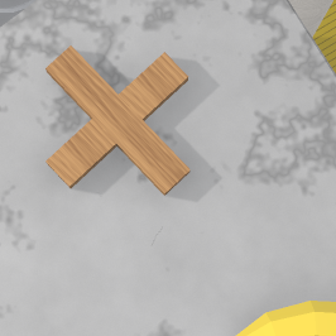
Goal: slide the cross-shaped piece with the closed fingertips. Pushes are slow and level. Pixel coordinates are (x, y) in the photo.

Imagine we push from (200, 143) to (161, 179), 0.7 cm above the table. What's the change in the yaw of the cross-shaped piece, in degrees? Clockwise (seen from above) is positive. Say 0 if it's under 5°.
17
